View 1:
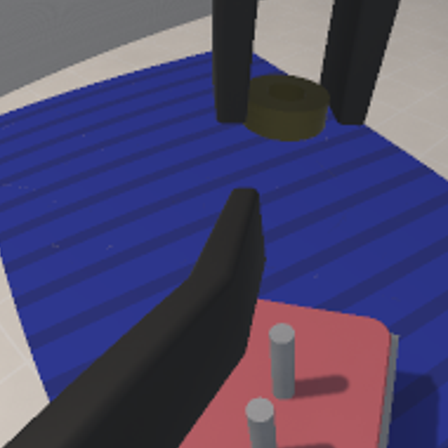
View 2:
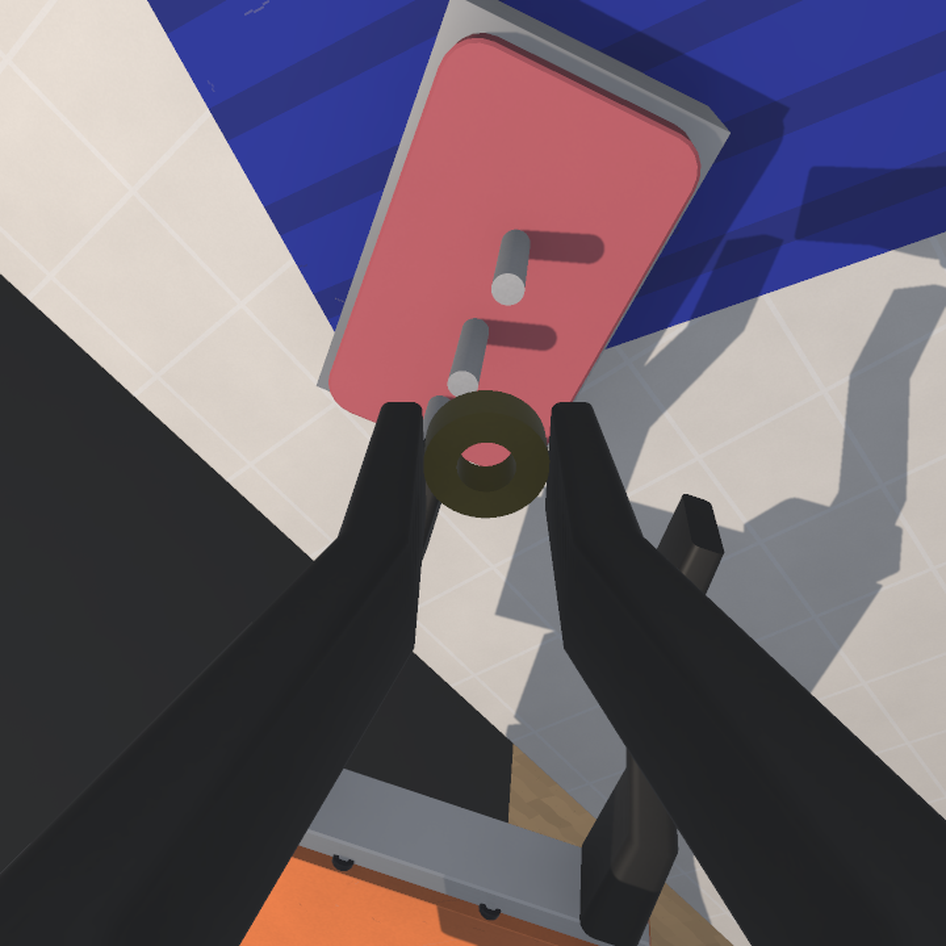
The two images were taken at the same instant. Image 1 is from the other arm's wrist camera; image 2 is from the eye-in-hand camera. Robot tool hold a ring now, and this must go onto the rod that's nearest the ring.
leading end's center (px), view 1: (282, 120)
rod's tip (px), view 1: (281, 333)
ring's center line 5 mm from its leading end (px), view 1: (285, 98)
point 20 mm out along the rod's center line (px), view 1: (280, 284)
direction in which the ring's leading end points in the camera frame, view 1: [-0.18, 0.76, 0.63]
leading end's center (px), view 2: (485, 442)
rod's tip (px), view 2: (507, 289)
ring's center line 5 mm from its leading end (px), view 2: (486, 461)
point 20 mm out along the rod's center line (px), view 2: (501, 327)
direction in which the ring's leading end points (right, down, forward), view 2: [0.00, -0.56, 0.83]
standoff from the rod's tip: 66 mm
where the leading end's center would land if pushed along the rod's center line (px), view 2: (512, 279)
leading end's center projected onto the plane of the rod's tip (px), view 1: (283, 326)
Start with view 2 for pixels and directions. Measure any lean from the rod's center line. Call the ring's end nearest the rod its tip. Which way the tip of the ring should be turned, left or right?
It should be turned to the right.
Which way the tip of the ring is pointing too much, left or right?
It points too much to the left.
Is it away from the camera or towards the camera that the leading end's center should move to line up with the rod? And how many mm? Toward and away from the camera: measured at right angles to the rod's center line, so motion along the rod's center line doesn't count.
2 mm away
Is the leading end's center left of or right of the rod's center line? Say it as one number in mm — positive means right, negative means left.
1
